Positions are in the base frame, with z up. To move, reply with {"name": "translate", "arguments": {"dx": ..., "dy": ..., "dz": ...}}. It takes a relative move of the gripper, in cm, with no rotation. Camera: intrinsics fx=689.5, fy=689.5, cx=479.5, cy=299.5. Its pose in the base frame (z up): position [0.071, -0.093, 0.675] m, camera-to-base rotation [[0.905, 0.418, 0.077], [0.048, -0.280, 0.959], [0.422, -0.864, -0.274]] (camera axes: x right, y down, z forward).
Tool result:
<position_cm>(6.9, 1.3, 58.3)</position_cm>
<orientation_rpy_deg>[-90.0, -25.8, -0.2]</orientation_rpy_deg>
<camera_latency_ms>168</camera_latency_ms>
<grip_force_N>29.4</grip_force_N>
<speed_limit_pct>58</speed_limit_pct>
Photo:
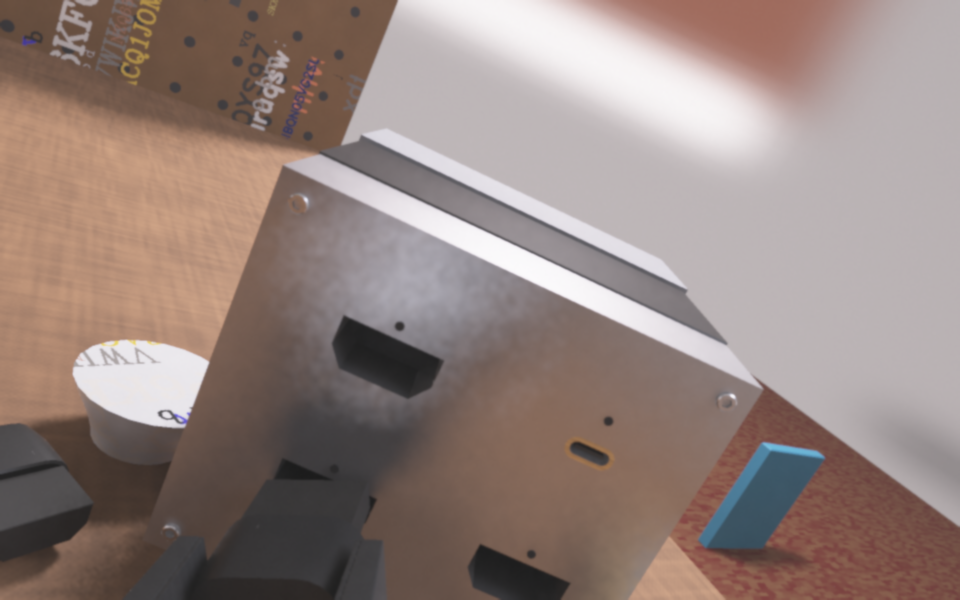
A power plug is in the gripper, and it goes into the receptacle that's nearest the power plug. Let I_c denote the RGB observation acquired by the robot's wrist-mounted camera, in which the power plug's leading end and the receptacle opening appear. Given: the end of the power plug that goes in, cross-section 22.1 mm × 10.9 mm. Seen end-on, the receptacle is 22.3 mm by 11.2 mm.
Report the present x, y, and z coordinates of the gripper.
(6.9, 1.3, 58.3)
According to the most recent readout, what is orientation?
[-90.0, -25.8, -0.2]
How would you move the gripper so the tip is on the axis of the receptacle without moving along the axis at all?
{"name": "translate", "arguments": {"dx": 0.0, "dy": 0.0, "dz": 0.0}}
